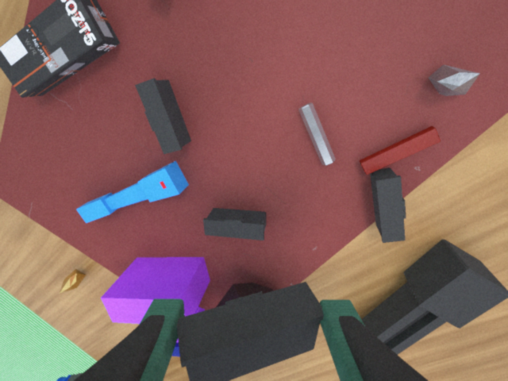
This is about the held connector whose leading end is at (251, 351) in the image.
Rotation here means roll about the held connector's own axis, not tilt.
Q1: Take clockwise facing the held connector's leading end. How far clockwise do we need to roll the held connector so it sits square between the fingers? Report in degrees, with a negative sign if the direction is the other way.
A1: -19

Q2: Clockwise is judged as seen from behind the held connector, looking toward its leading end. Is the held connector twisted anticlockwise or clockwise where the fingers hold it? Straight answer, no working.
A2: anticlockwise
